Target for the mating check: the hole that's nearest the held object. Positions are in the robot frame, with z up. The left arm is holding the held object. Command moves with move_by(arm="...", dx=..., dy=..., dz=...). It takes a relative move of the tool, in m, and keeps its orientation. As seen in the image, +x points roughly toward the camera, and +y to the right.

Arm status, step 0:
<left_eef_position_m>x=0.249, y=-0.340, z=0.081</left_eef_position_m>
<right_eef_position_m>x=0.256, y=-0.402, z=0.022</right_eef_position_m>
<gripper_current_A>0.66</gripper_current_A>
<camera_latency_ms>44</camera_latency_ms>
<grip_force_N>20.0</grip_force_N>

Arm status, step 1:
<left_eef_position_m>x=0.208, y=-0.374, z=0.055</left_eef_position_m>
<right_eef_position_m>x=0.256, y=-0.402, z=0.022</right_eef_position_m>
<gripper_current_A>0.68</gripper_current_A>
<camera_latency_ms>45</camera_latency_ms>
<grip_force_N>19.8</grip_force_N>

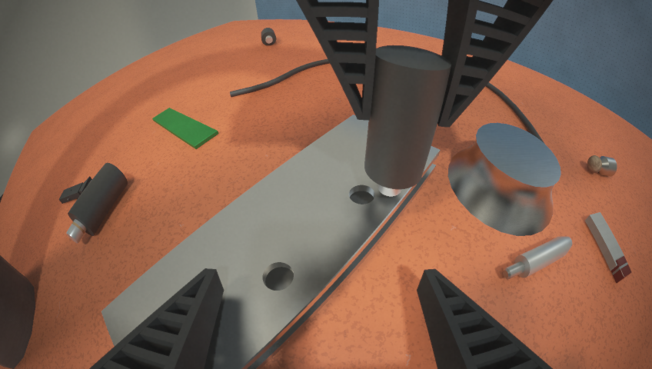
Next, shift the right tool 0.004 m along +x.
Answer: move_by(arm="right", dx=0.004, dy=0.000, dz=0.000)
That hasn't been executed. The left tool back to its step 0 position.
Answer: move_by(arm="left", dx=0.041, dy=0.034, dz=0.026)
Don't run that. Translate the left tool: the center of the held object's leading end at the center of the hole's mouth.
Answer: move_by(arm="left", dx=0.001, dy=-0.012, dz=-0.003)
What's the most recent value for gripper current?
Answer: 0.68 A
